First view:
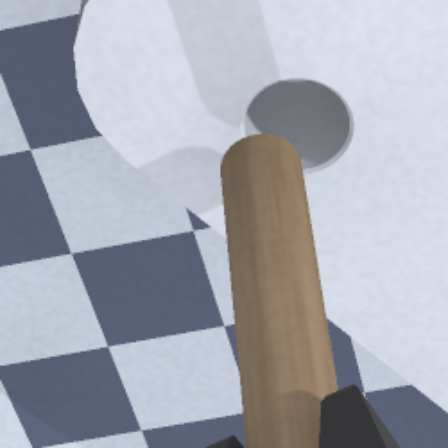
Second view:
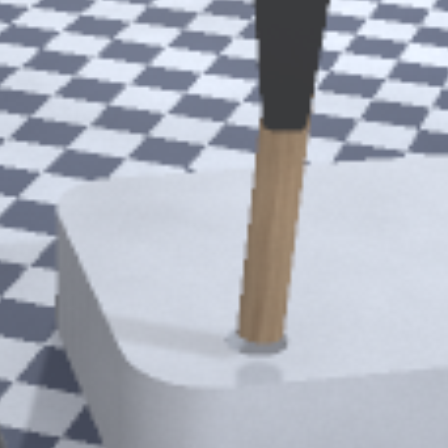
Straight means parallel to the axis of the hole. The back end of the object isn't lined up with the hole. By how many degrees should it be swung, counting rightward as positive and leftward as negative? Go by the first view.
-4.1°

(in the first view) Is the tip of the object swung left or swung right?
It's swung left.

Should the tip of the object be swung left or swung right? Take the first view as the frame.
It should be swung right.

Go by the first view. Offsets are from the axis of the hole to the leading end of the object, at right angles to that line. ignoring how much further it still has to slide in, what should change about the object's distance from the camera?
make it closer

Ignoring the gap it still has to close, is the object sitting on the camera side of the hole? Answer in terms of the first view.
No

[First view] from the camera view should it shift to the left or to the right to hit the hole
to the right

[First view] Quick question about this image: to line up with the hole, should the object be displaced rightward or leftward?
It should be displaced rightward.
